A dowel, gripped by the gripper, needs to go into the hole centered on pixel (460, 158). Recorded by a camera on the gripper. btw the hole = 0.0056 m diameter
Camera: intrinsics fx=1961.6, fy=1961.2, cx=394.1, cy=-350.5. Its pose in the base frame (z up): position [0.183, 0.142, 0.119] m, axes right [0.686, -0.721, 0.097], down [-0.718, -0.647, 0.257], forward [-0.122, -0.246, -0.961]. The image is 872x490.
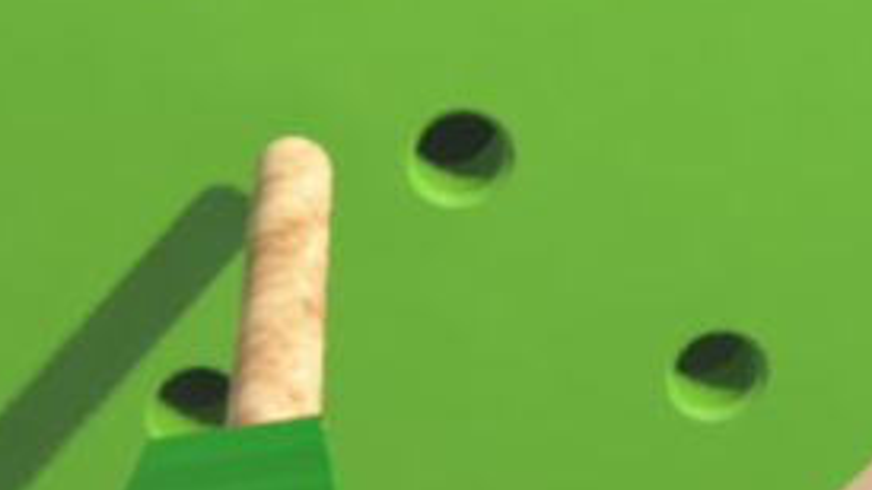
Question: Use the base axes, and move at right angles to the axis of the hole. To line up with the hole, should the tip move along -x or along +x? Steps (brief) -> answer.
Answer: Move right ≈ 9.9 mm, along [0.79, -0.61, 0.00]
Move farther from the camera ≈ 3.2 mm, along [-0.61, -0.79, 0.00]
x: 9.9 × 0.79 + 3.2 × -0.61 = 5.9 mm
Answer: +x

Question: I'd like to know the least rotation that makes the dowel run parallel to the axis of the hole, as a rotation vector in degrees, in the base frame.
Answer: [1, 7, 0]

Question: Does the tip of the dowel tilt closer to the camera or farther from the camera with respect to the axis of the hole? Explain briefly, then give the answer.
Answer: Tip at (292, 170)
20 mm back along its center line: (273, 411)
If it were straight, that would be at (312, 384)
The difference has a component of 20.4 px farther from the camera
At about 18.01 px/mm, that's 20.4 / 18.01 = 1.1 mm
Its tail end leans asin(1.1 / 20) = 3° that way, so its tip points closer to the camera
Answer: Closer

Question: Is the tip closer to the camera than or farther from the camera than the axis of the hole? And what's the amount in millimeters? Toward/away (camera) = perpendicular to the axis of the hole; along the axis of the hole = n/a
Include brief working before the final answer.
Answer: Tip at (292, 170), hole at (460, 158)
Gap along the axis ≈ 3.3 mm
Pushed straight in, it lands at (289, 142)
Its miss has a component of 47.3 px closer to the camera
Scale that way ≈ 15.01 px/mm
Offset = 47.3 / 15.01 = 3.2 mm
Answer: 3.2 mm closer

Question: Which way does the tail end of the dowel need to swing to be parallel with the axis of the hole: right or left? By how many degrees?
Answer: 6° right

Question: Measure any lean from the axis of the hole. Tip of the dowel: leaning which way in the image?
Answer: Right

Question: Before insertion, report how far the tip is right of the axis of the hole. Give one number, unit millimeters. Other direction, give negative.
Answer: -9.9

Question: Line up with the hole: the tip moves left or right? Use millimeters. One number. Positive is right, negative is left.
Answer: +9.9

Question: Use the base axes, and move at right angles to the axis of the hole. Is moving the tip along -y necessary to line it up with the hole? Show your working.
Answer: Move right ≈ 9.9 mm, along [0.79, -0.61, 0.00]
Move farther from the camera ≈ 3.2 mm, along [-0.61, -0.79, 0.00]
y: 9.9 × -0.61 + 3.2 × -0.79 = -8.6 mm
Answer: Yes

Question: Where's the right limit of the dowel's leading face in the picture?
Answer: (329, 165)

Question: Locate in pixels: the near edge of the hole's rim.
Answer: (454, 117)

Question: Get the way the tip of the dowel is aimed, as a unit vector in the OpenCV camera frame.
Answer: [0.00, -0.33, 0.95]

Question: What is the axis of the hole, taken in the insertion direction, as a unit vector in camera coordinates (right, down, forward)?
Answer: [-0.10, -0.26, 0.96]
